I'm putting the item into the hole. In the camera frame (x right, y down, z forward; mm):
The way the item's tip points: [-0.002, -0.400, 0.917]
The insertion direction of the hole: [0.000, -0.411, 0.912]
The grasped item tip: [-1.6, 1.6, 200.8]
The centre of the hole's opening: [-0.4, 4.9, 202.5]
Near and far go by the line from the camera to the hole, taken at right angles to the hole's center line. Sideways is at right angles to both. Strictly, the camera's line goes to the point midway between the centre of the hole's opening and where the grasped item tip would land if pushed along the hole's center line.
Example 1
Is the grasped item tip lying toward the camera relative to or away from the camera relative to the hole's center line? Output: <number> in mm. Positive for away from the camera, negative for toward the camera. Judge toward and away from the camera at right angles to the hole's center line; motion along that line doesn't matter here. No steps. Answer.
-3.7
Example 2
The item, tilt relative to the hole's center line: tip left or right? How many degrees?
0°
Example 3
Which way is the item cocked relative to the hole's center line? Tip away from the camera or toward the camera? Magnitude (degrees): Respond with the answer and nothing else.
Away, 1°
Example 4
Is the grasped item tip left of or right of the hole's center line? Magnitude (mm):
Left, 1.3 mm
